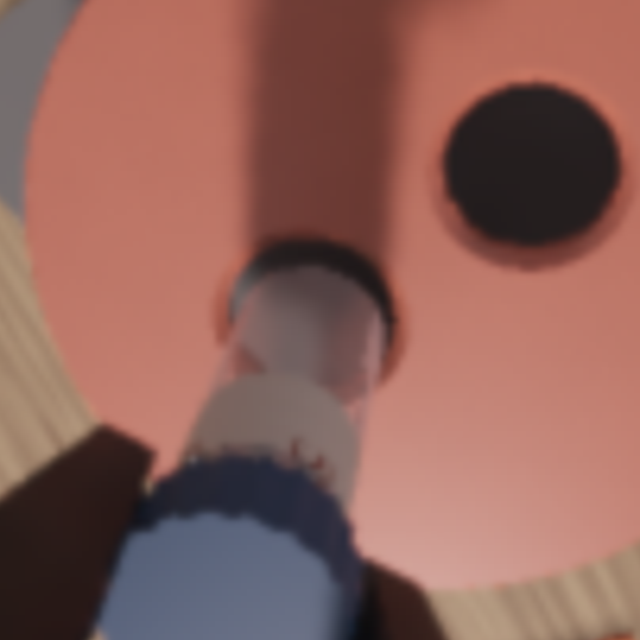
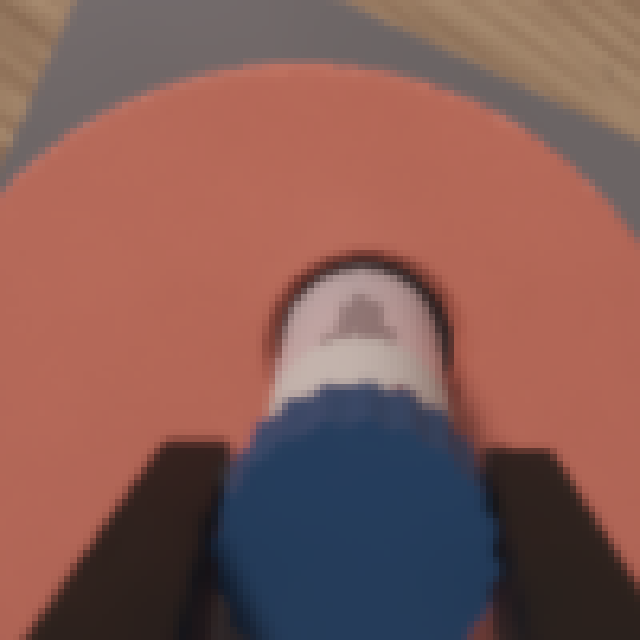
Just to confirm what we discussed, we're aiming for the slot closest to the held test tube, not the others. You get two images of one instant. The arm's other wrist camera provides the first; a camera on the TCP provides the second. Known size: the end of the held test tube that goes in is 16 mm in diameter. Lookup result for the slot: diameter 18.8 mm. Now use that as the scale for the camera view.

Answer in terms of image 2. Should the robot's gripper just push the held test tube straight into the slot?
Yes. It's lined up and straight, so slide it straight in.
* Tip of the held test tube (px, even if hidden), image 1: (311, 330)
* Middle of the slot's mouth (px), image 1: (310, 321)
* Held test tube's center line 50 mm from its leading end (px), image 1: (229, 602)
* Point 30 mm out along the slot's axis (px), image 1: (267, 460)
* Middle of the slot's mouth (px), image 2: (366, 350)
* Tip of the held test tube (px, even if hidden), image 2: (361, 342)
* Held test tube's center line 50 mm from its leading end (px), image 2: (356, 541)
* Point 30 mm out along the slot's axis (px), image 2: (364, 452)
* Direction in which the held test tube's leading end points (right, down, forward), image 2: [0.01, -0.13, 0.99]
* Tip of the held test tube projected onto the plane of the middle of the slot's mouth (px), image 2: (361, 342)
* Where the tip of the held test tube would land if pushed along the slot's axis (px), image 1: (311, 330)
